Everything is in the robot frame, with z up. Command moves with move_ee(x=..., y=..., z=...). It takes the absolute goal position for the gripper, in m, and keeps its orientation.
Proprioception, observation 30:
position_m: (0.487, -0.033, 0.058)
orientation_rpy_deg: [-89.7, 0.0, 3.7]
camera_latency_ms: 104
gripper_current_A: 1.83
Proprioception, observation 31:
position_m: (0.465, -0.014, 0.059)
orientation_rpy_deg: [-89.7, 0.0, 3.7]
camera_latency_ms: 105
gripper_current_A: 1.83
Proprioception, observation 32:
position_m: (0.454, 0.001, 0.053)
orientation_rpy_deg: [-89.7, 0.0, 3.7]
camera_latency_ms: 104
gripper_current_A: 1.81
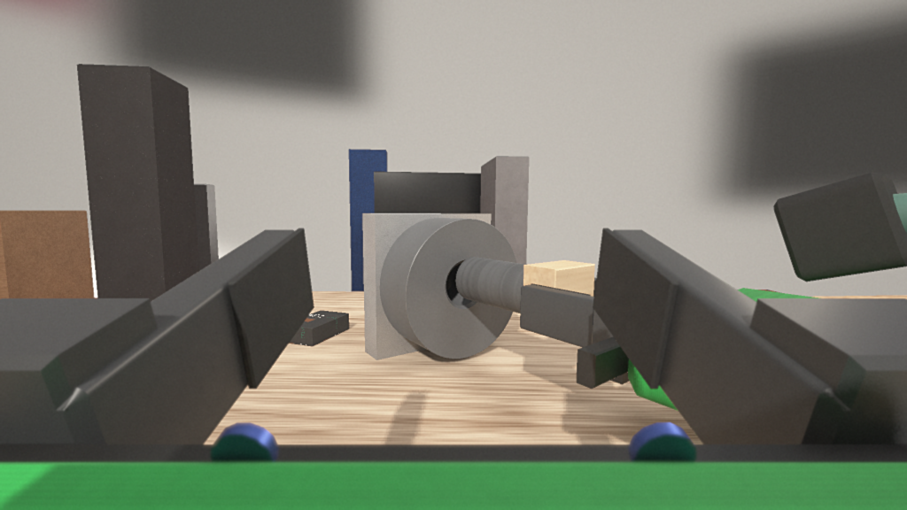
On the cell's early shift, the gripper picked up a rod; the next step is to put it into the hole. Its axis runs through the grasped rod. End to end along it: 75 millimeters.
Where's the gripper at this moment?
(0.454, 0.001, 0.053)

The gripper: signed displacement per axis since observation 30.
(-0.033, 0.034, -0.005)

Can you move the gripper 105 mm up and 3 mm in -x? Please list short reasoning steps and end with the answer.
Now at (0.454, 0.001, 0.053)
Move by (-0.003, 0.000, 0.105)
x: 0.454 - 0.003 = 0.451
y: 0.001 + 0.000 = 0.001
z: 0.053 + 0.105 = 0.158
Answer: move_ee(x=0.451, y=0.001, z=0.158)
